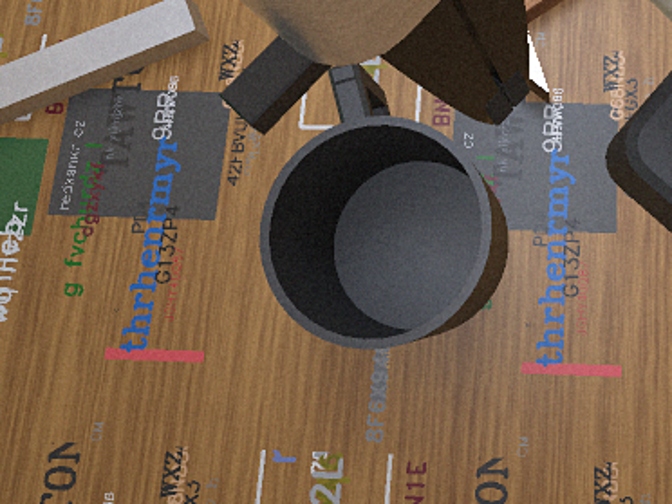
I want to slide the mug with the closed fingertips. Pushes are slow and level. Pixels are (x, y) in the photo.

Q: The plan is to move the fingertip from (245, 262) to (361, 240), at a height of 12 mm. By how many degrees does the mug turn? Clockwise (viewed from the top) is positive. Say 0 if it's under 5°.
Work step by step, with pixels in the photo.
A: In the photo, it goes mostly right.
The center of mass is at (400, 225). Projected to the push's height, it's at (410, 229).
The push's line passes through the center of mass.
Pushing right, through the center of mass, slides it with almost no turn.
Answer: 0
